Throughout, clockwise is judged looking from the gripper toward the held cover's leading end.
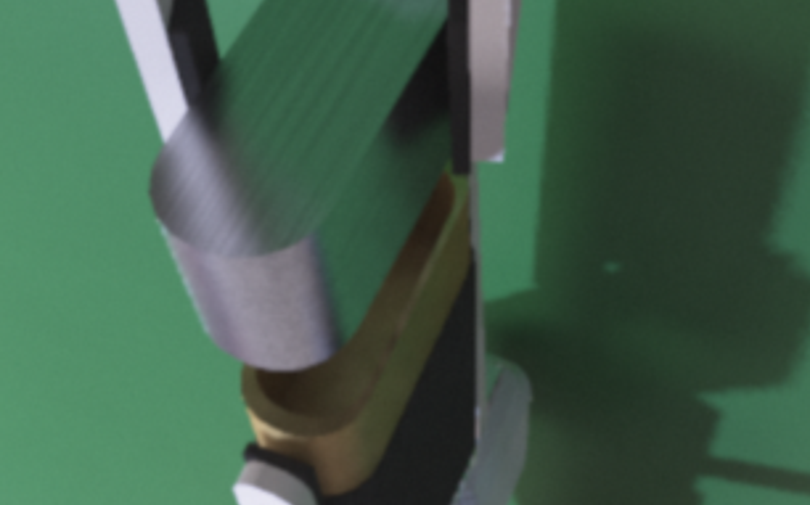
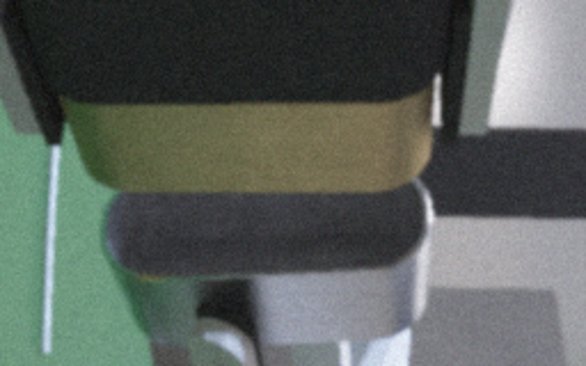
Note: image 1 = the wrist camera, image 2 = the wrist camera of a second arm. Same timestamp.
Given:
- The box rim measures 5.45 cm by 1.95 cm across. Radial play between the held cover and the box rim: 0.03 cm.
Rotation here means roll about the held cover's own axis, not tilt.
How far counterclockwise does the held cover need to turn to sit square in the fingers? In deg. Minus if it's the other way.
+25
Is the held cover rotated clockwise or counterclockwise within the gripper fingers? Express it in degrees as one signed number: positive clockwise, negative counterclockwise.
+25
